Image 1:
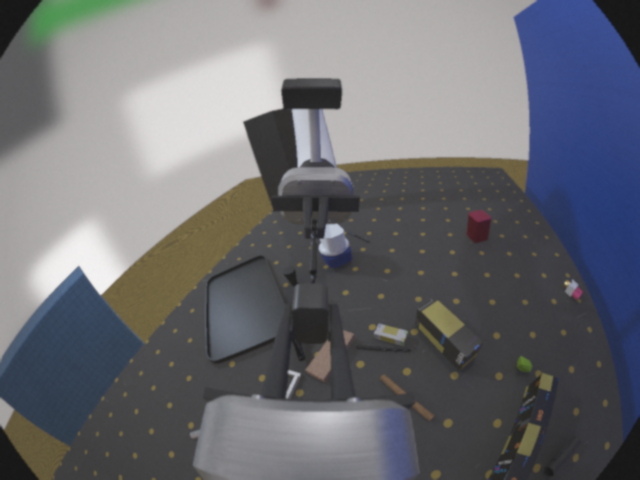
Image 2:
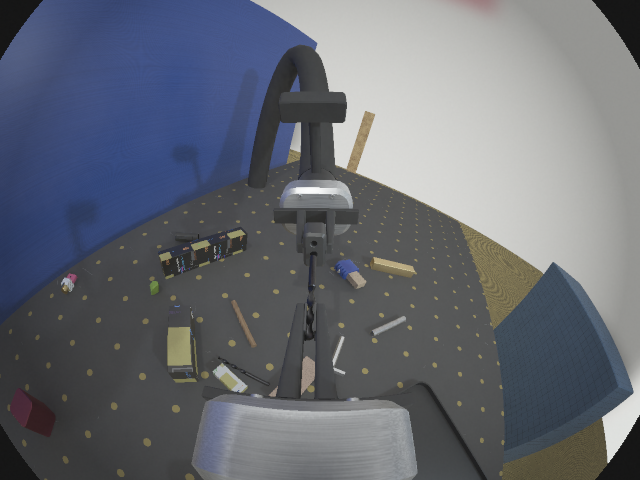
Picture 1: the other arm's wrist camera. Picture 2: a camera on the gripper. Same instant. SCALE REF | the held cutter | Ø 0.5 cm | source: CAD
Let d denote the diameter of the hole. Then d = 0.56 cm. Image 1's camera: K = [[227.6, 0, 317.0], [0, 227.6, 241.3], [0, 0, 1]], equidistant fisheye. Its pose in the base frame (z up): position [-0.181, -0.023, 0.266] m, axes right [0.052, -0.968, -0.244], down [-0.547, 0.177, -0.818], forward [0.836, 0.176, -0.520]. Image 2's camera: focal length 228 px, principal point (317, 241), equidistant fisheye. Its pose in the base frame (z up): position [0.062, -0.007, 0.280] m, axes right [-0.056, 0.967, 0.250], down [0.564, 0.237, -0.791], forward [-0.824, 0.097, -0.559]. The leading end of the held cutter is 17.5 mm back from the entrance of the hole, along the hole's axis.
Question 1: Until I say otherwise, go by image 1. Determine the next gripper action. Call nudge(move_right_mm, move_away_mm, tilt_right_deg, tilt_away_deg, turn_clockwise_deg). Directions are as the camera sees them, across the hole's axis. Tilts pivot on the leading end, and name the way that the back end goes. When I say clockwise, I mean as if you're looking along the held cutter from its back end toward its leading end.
nudge(0.0, 0.0, 0, 0, 0)
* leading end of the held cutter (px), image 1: (313, 272)
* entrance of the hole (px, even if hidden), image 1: (312, 292)
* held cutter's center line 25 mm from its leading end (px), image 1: (313, 249)
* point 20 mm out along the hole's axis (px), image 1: (313, 270)
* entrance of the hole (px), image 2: (313, 244)
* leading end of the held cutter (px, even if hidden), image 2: (313, 257)
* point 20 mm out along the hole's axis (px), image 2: (313, 259)
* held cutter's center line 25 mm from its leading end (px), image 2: (312, 280)
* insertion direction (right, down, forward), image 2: [0.01, -0.56, 0.83]
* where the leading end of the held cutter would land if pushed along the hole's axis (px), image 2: (313, 244)
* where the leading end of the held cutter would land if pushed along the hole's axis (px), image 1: (312, 292)
